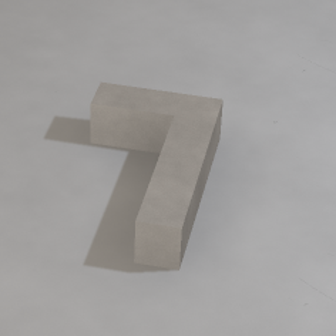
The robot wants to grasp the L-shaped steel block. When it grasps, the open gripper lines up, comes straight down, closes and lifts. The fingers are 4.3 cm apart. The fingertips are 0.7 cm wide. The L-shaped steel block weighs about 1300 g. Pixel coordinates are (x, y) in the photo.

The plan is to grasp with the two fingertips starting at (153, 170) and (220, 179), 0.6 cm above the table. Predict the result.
It's held firmly, and lifts cleanly.
